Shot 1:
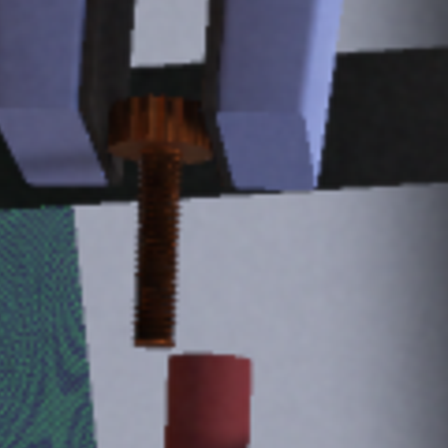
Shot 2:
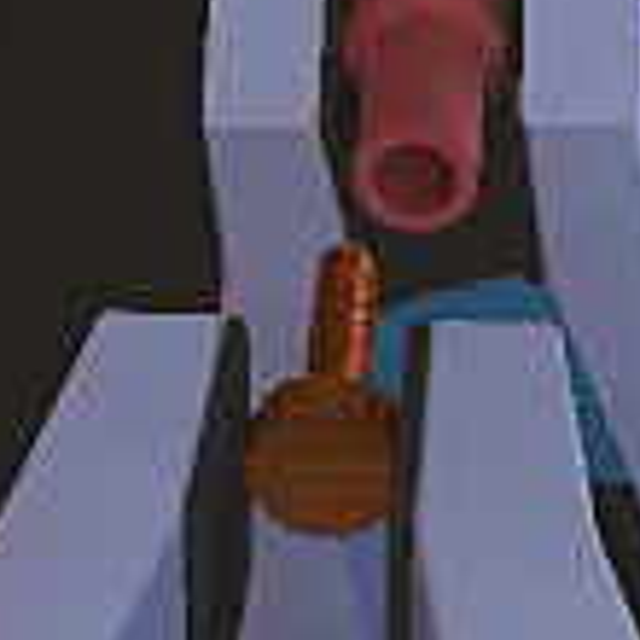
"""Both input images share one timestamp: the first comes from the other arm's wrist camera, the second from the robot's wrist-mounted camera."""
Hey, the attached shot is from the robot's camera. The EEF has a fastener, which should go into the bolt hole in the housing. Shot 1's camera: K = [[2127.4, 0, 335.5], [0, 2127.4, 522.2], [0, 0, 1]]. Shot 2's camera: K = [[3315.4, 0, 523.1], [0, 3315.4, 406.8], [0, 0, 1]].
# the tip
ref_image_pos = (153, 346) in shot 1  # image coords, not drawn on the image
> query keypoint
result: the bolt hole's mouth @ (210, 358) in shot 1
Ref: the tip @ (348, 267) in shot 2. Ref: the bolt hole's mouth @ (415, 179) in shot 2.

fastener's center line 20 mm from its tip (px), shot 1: (162, 123)
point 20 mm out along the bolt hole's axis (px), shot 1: (218, 143)
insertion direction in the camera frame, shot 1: [-0.04, 1.00, -0.05]
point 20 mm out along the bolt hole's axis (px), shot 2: (399, 371)
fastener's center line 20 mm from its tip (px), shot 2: (327, 463)
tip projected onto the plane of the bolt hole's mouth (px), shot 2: (348, 266)
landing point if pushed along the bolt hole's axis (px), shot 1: (153, 347)
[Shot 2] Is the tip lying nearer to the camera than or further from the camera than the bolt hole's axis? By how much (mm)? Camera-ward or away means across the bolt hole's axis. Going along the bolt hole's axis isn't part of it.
further, 7.0 mm
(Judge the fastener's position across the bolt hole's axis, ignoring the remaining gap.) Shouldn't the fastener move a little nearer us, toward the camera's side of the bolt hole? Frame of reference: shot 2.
Yes
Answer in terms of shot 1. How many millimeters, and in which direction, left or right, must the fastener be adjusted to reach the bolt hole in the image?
5.1 mm, right
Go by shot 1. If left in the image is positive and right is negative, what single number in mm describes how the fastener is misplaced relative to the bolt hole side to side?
+5.1 mm
